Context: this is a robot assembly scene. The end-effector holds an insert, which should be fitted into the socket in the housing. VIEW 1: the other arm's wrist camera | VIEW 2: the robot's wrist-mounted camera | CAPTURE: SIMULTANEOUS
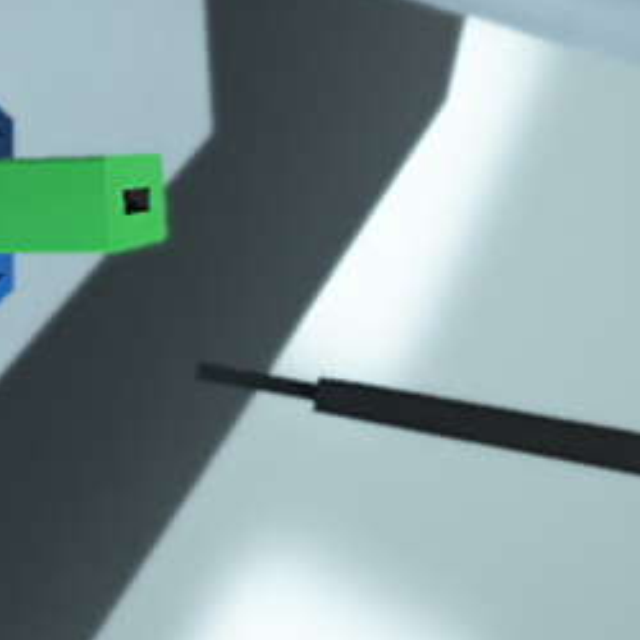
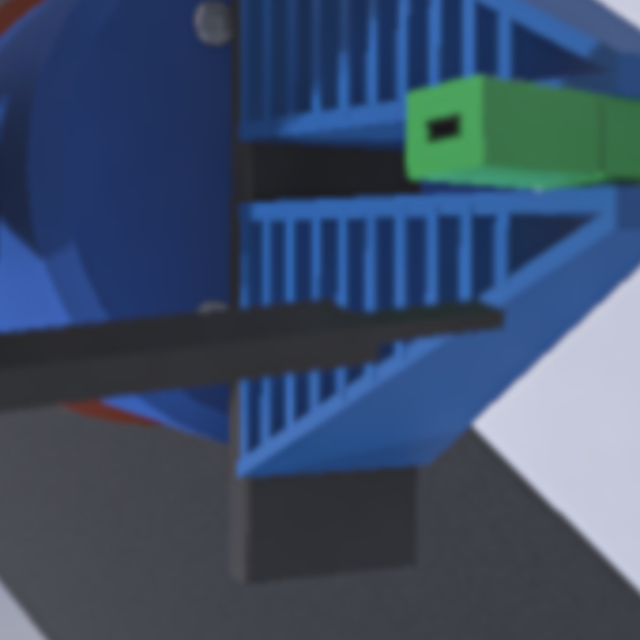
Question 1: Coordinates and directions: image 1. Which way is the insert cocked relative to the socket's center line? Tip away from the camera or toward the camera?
Away
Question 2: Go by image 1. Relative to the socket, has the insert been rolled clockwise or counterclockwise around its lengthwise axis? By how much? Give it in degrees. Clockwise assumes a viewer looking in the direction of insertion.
17 degrees clockwise
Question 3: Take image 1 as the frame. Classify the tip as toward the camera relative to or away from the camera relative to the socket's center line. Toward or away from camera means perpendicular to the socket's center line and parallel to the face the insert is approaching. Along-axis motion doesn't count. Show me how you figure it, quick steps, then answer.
Image 1: tip at (207, 371), socket at (137, 200)
Image 2: tip at (492, 313), socket at (443, 128)
Let g be the gap along the axis, d the offset away from image 1's camera, and s the offset downward in image 1
s ≈ 12.7 mm
In image 1 it looks 5.2 mm out along the axis: 0.89 g + 0.46 d - 0.05 s = 5.2
In image 2 it looks -4.8 mm out along the axis: 0.77 g - 0.64 d - 0.03 s = -4.8
Solving: g = 1.8 mm, d = 9.1 mm
=> Away
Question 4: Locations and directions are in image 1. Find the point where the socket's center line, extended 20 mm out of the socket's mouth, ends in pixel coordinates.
(412, 196)
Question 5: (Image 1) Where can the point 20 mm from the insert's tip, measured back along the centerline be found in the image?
(449, 416)
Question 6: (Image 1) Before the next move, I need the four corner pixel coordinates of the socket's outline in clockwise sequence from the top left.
(123, 190), (149, 186), (150, 210), (124, 215)
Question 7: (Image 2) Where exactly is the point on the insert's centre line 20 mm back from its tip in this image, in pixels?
(225, 344)
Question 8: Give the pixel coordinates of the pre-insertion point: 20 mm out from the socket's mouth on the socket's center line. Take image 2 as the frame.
(208, 100)
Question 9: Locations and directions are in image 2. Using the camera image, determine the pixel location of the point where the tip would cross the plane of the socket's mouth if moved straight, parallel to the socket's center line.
(510, 313)
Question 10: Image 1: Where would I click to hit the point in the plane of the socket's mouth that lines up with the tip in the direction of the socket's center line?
(186, 371)
